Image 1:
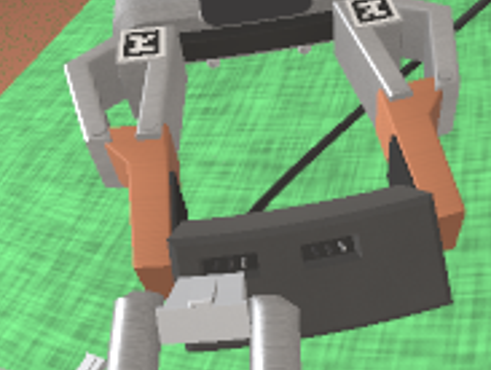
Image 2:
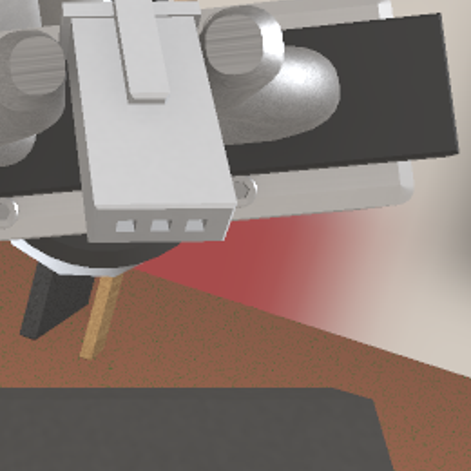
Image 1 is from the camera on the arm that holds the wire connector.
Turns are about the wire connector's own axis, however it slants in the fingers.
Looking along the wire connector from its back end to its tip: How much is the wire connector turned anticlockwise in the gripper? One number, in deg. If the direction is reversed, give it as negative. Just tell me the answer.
7
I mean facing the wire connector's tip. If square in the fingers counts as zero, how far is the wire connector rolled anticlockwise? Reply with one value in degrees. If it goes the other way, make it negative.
-7
